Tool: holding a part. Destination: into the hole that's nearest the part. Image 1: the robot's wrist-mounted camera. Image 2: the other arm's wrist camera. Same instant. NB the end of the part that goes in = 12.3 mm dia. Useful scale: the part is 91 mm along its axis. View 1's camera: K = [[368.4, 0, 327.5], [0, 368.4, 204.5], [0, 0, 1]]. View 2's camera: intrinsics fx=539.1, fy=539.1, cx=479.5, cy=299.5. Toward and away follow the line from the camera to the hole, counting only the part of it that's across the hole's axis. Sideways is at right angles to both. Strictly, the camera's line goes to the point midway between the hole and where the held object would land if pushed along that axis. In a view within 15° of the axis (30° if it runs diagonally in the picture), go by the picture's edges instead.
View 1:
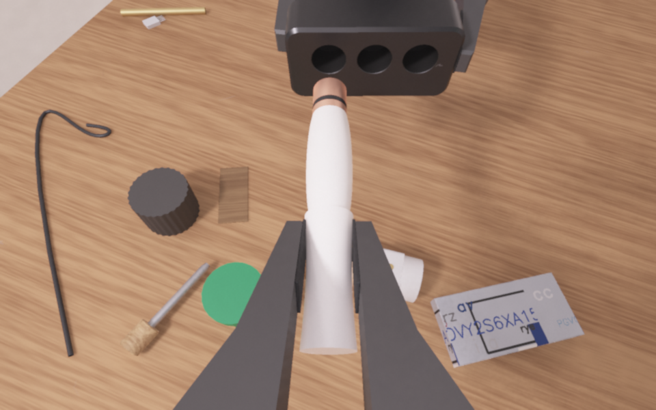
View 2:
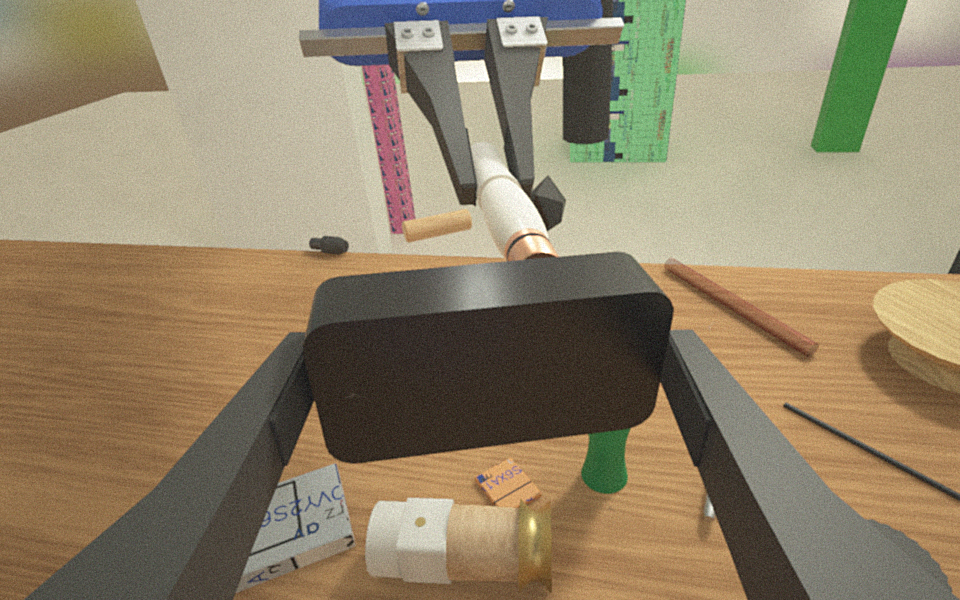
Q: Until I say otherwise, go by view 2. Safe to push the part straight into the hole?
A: Yes. It's lined up and straight, so push it straight in.
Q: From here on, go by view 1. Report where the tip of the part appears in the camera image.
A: (329, 89)
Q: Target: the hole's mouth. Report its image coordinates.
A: (328, 60)
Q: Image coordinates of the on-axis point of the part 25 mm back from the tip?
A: (329, 143)
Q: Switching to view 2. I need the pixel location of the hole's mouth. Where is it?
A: (559, 308)
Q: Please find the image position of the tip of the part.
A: (539, 273)
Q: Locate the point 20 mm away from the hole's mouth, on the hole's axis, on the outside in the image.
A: (537, 266)
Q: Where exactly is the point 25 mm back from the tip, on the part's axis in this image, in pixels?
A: (517, 231)
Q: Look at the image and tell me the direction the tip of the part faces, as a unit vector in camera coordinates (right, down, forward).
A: [0.15, 0.52, -0.84]
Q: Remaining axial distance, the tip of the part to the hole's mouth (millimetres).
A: 16.0 mm
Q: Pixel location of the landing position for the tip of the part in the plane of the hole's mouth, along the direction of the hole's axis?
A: (557, 308)
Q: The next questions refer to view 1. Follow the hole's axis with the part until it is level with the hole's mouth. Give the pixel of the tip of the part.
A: (330, 59)
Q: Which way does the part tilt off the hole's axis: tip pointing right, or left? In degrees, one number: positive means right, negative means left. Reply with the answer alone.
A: 0
